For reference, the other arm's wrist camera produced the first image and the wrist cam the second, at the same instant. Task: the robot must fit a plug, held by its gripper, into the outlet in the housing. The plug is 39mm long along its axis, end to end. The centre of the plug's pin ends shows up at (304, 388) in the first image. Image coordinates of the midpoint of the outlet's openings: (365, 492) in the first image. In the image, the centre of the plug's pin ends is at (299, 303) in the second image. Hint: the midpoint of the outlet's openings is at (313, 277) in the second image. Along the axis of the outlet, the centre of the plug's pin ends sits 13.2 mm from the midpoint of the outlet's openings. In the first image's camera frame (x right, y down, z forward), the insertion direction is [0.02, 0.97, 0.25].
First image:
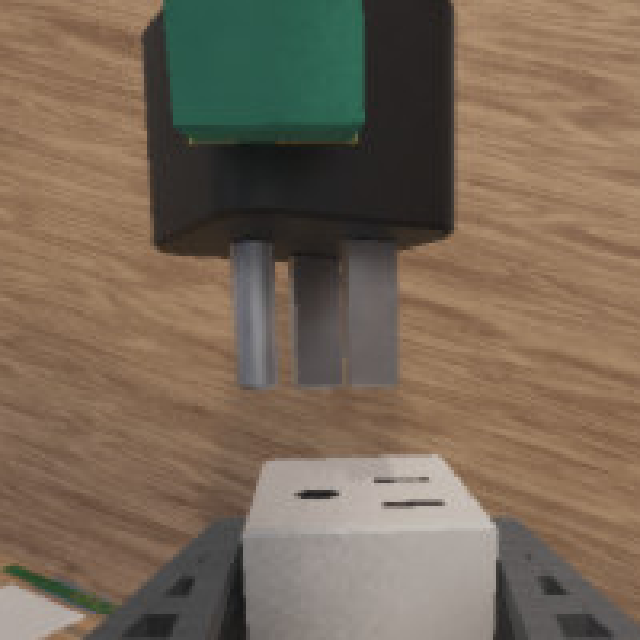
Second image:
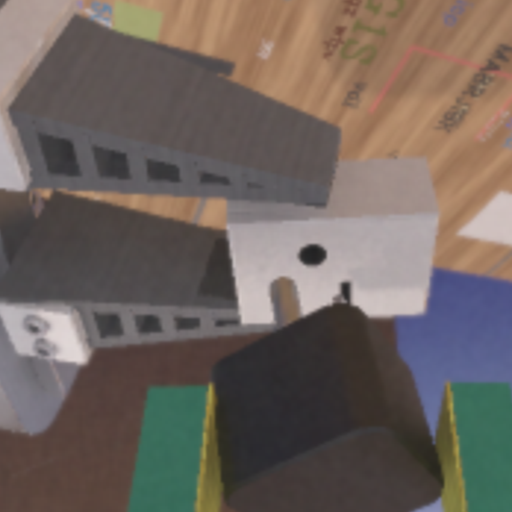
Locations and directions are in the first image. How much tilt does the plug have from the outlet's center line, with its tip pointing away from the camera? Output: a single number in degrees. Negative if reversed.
-6

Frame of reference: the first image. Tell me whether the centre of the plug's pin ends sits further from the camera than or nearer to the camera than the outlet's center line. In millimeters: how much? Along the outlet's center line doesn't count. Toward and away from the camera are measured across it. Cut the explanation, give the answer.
Nearer, 3.3 mm

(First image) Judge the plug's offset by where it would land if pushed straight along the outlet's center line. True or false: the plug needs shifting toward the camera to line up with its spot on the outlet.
False

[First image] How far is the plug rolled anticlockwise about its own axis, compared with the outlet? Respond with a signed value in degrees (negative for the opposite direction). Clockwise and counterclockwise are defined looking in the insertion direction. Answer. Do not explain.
28

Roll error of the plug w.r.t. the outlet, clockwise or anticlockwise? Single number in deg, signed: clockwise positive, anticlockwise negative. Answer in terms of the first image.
-28

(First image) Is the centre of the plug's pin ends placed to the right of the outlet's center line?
No

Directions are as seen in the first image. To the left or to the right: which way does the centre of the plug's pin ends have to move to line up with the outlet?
Right
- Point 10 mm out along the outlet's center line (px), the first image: (363, 411)
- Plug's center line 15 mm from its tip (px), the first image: (300, 253)
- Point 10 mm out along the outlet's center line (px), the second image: (316, 315)
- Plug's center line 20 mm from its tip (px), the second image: (318, 393)
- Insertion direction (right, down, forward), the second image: [-0.07, -0.81, 0.58]
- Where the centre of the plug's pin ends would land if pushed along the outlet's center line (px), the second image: (295, 252)
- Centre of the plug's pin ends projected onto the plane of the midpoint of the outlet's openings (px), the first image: (308, 500)
